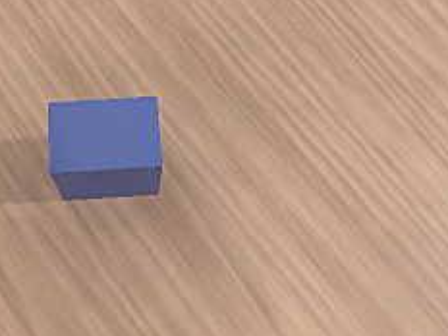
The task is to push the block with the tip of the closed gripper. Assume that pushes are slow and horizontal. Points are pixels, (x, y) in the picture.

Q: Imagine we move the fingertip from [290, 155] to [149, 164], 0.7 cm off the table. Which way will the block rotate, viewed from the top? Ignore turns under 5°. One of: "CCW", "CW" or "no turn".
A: no turn
